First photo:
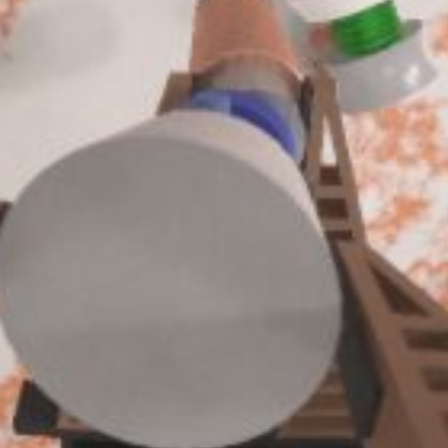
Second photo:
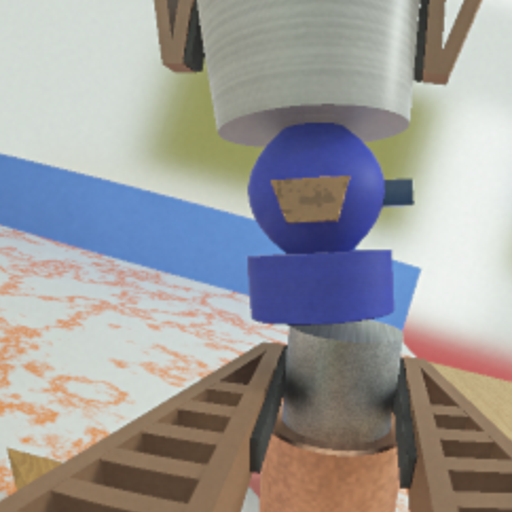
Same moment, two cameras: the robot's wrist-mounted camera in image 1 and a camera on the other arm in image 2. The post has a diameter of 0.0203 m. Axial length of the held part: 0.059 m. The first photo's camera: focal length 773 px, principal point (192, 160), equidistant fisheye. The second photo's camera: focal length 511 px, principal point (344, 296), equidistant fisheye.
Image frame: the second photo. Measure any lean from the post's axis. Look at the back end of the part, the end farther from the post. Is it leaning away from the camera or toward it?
Away
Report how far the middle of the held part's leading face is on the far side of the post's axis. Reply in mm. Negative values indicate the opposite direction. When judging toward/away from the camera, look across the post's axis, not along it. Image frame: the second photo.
-1.6
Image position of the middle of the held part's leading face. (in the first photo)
(228, 154)
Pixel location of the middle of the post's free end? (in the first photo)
(251, 142)
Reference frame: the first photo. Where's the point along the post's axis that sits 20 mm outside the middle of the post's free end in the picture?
(257, 184)
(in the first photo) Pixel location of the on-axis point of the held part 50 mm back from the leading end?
(175, 274)
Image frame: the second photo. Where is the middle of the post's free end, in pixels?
(346, 327)
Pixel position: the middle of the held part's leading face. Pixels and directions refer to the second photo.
(322, 313)
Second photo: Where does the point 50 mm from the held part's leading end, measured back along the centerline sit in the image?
(310, 35)
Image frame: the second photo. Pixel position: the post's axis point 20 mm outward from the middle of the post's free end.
(358, 214)
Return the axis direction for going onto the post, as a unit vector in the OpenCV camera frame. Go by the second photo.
[-0.10, 0.98, 0.16]
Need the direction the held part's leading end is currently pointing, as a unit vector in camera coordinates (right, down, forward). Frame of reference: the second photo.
[0.05, 0.99, 0.10]
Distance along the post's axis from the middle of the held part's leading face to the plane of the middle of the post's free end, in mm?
2.3 mm
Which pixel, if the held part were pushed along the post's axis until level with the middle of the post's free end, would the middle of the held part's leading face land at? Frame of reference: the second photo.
(321, 327)
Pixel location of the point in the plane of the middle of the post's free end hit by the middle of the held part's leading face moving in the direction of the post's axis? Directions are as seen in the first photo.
(228, 149)
